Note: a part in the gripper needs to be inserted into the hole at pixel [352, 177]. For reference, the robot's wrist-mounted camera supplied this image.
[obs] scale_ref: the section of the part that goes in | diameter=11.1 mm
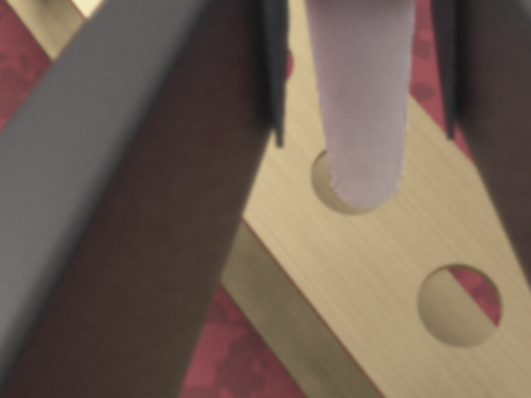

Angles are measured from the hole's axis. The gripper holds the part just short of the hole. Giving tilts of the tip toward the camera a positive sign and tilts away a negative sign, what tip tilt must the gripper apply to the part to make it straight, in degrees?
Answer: +13°
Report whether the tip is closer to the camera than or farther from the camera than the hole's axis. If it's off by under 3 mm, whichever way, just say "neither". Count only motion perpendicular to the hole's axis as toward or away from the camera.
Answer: Closer
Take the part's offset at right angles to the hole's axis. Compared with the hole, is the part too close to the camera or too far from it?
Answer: Too close
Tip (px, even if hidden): (366, 173)
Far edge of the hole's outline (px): (359, 141)
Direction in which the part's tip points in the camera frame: [-0.03, 0.39, 0.92]
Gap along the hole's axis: 28 mm
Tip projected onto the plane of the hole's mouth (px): (350, 248)
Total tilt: 13°
